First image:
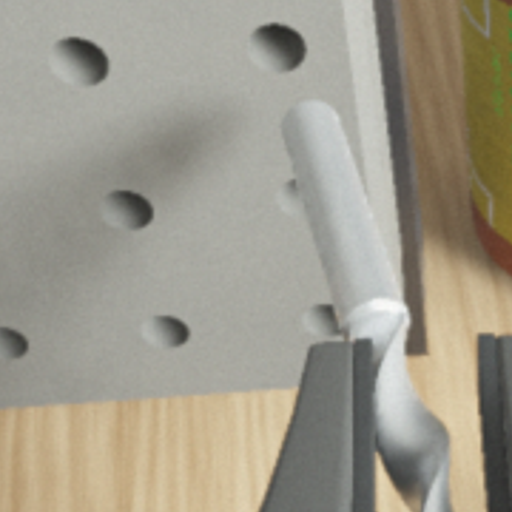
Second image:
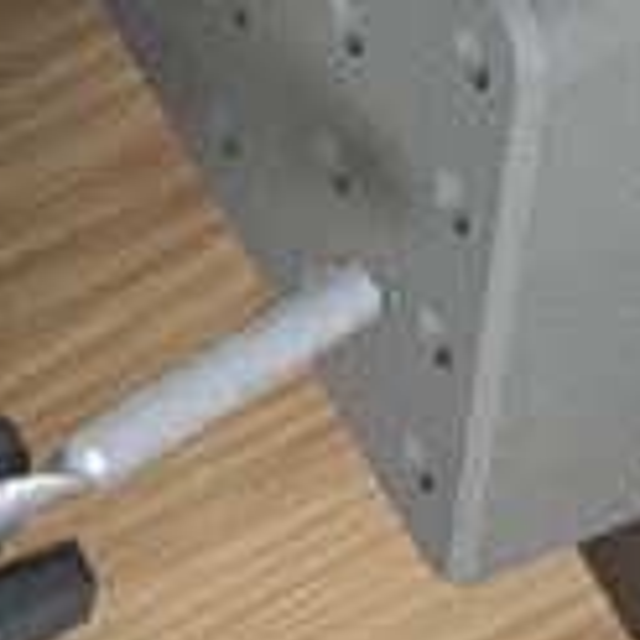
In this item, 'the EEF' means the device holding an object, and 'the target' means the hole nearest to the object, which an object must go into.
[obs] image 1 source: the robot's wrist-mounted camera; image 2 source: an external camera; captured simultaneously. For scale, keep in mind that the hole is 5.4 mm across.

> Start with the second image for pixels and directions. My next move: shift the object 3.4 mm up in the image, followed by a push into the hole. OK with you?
Not yet. Tilt the object's tail end 9° up in the image and 9° farther from the camera, pivoting on its leading end. Then make that move, and slide it straight in.
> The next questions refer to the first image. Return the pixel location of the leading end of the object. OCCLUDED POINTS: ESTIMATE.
[308, 122]
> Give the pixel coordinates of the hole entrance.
[276, 48]
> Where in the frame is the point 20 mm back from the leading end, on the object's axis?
[356, 269]
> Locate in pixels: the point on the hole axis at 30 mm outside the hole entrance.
[261, 284]
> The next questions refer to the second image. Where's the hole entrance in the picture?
[452, 200]
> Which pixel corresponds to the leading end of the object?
[364, 284]
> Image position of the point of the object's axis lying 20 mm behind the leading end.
[155, 416]
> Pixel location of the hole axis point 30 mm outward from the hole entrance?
[90, 345]
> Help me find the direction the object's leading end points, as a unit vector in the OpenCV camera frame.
[0.80, -0.54, 0.26]
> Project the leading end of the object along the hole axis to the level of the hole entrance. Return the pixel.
[467, 243]
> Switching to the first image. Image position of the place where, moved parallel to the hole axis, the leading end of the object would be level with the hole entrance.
[311, 62]
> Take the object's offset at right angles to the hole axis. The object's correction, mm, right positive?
-3.1 mm
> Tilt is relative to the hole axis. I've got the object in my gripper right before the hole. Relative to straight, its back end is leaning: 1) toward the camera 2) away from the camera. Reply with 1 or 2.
1
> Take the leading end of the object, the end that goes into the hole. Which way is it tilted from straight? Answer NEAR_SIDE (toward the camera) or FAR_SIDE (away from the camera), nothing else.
FAR_SIDE
